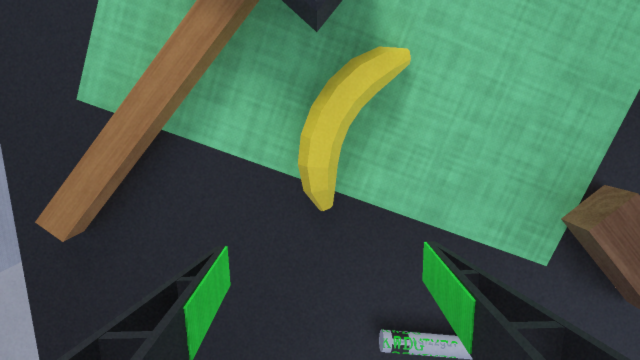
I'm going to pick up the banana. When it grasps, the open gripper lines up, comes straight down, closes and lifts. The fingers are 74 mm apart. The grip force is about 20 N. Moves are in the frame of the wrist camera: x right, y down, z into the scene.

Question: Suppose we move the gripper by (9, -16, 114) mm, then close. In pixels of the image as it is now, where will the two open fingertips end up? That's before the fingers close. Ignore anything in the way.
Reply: (284, 203) and (387, 201)

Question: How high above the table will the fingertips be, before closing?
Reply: 10 mm

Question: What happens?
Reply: It slips out of the fingers as they lift.
